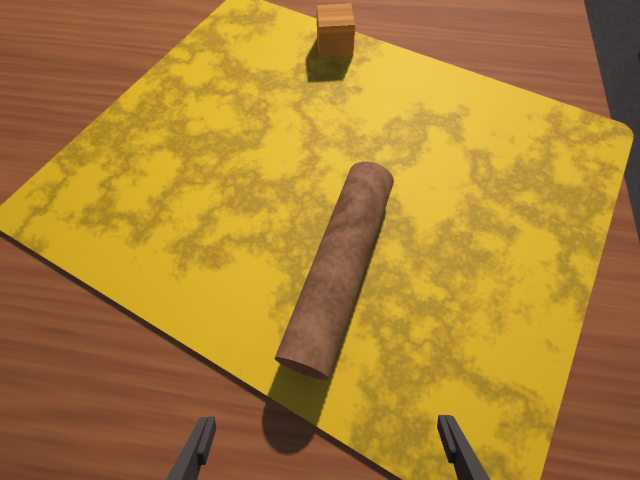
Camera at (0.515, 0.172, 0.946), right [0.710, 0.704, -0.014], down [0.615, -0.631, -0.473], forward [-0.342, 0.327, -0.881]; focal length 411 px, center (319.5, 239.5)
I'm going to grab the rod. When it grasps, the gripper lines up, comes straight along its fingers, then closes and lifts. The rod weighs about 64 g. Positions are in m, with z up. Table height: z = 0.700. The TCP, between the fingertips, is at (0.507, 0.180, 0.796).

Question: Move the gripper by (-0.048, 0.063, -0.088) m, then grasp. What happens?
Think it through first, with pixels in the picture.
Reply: Open fingertips: (282, 294) and (403, 293)
Their height above the table: 0.008 m
Way in: clear.
The fingers overlap it by 0.040 m from their tips.
Width at the pads: 0.035 m
Once gripped, the pads press on it about 10° from head-on.
Weight: about 64 g
Center of mass: (340, 261)
The pads can hold that.
Answer: It's held firmly, and lifts cleanly.

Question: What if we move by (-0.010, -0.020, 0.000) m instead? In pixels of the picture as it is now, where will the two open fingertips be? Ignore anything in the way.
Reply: (148, 445) and (374, 444)

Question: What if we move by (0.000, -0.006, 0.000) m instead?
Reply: (201, 435) and (426, 434)

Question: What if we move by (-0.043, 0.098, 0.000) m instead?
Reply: (327, 180) and (493, 177)
